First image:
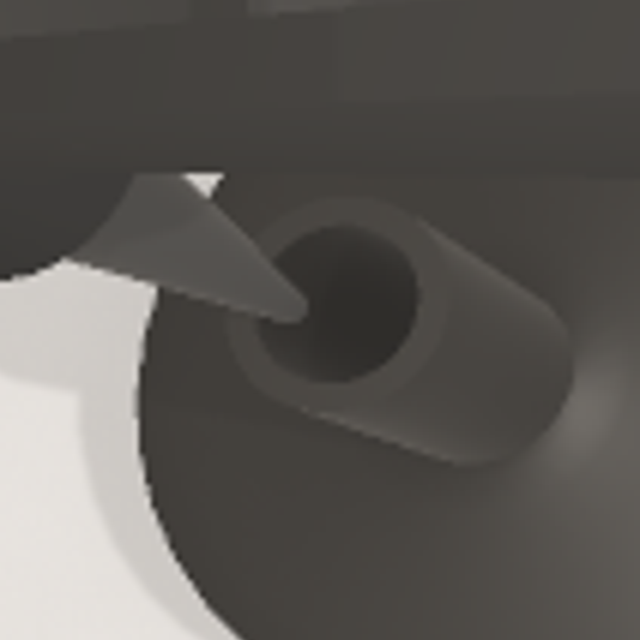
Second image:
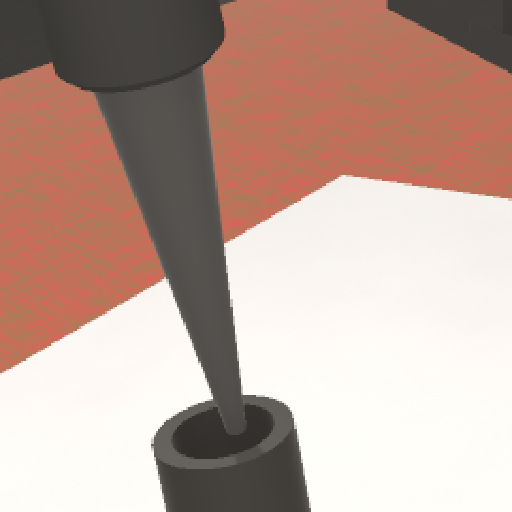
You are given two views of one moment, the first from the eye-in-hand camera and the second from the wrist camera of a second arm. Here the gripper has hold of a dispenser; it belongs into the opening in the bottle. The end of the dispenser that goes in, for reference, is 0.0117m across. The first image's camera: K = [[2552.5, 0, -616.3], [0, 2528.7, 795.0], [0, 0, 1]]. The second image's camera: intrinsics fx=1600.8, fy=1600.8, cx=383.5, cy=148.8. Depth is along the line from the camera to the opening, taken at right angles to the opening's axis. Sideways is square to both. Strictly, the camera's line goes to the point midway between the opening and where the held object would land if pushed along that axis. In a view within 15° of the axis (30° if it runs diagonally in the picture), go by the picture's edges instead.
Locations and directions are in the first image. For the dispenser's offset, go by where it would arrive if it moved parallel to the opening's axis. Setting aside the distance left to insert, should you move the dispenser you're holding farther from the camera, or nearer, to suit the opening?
Nearer

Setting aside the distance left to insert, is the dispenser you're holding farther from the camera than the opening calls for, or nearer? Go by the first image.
Farther

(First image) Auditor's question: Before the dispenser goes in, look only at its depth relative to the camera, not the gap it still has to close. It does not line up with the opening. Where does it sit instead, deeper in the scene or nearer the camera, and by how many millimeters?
Deeper in the scene, 2 mm

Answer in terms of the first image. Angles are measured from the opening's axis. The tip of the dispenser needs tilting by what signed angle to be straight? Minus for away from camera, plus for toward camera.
-7°

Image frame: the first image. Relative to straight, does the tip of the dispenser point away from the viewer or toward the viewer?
toward

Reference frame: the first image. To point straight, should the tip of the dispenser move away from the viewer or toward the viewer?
away

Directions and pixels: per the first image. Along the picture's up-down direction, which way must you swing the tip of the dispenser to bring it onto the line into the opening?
Upward

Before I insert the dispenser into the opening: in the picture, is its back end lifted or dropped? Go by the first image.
Lifted

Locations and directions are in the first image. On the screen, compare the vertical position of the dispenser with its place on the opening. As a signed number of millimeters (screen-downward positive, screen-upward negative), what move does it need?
-2 mm
